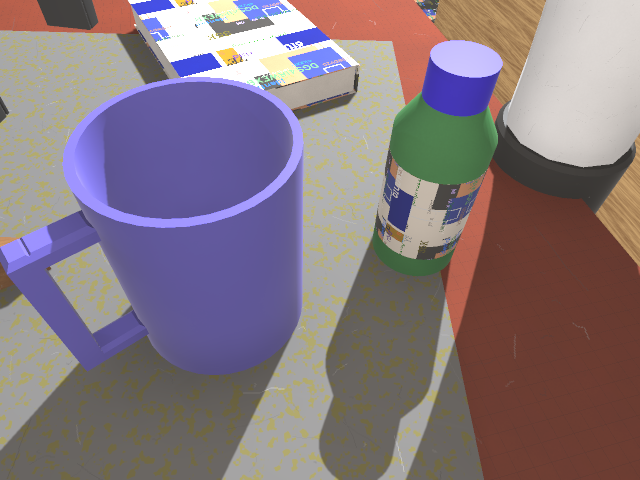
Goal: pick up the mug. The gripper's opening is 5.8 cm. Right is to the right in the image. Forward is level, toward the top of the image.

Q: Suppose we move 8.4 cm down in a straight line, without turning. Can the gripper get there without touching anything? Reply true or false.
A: true
